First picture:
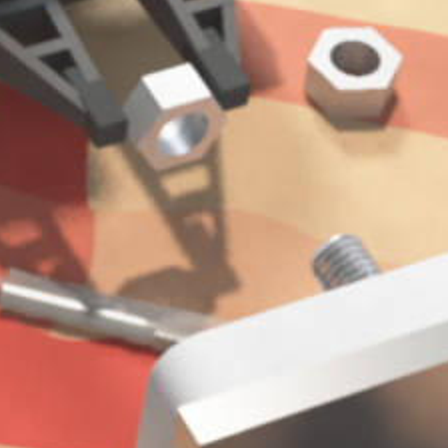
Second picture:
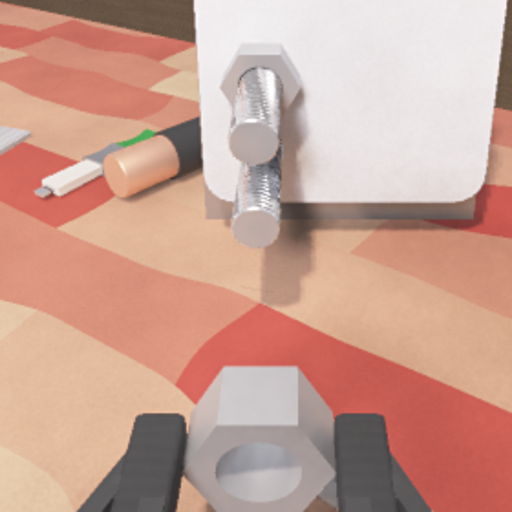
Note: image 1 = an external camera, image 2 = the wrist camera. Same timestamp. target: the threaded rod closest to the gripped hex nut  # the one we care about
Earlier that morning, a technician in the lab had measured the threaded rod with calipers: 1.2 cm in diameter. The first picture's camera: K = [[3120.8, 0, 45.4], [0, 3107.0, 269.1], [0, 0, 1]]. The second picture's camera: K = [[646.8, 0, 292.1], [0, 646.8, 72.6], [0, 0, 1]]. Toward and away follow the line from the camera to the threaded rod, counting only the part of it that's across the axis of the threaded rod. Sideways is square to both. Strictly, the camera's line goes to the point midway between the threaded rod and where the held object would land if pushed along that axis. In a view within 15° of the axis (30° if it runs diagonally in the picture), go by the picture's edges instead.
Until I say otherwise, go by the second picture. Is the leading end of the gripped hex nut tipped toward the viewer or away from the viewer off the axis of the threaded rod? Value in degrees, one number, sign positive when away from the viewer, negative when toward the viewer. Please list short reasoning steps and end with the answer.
Leading end at [261, 410]
10 mm back along its center line: [258, 471]
If it were straight, that would be at [258, 470]
The difference has a component of 1.5 px away from the viewer
At about 5.01 px/mm, that's 1.5 / 5.01 = 0.3 mm
Its back end leans asin(0.3 / 10) = 2° that way, so its leading end points toward the viewer
=> -2
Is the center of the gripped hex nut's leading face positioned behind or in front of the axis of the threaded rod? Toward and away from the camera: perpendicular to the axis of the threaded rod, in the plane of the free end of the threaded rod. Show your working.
The second picture: leading end at [261, 410], threaded rod at [255, 229]
The first picture: leading end at [183, 134], threaded rod at [318, 325]
Let g be the gap along the axis, d the offset away from the second picture's camera, and s the offset to the right in the second picture
s ≈ 3.7 mm
In the second picture it looks 27.5 mm out along the axis: 0.57 g + 0.82 d - 0.02 s = 27.5
In the first picture it looks 49.9 mm out along the axis: 0.86 g - 0.47 d + 0.2 s = 49.9
Solving: g = 54.7 mm, d = -4.4 mm
=> in front
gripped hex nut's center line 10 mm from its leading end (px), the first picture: [162, 103]
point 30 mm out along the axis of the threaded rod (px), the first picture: [250, 222]
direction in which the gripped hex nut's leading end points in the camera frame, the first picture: [0.42, 0.69, -0.58]
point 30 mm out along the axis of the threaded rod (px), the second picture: [247, 319]
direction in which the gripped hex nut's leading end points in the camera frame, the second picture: [0.00, -0.39, 0.92]
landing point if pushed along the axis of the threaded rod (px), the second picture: [272, 214]
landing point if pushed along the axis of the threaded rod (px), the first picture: [303, 318]
